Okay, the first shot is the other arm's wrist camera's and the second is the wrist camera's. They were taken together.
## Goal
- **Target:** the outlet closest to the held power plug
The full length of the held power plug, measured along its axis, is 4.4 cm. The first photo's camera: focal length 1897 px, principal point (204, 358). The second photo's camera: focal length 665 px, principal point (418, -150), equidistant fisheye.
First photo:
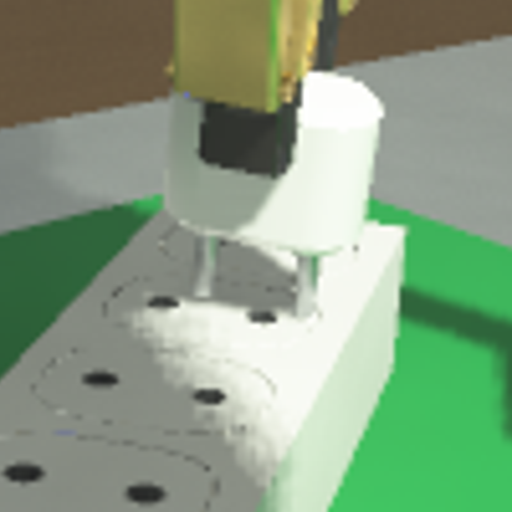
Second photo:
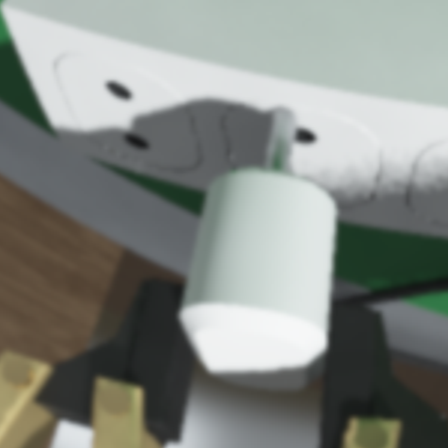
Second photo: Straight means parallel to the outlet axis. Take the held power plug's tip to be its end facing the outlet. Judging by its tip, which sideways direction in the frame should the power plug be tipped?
Right

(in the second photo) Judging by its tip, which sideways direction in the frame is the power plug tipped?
Left

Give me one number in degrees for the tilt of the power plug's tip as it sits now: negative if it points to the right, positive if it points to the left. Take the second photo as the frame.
+5°

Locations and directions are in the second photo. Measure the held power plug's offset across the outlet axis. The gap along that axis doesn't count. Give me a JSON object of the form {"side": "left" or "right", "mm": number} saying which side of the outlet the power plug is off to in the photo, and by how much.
{"side": "left", "mm": 3.6}

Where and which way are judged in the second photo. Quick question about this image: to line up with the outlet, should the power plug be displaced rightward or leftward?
It should be displaced rightward.

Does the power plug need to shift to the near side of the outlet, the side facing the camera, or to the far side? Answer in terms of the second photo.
far

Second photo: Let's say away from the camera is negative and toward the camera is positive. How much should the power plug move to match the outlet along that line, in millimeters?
-6.3 mm

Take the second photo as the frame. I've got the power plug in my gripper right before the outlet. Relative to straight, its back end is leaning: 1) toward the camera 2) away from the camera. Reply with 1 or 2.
1

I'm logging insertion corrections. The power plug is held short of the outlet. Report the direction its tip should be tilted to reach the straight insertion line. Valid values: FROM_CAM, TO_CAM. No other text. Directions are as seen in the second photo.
TO_CAM
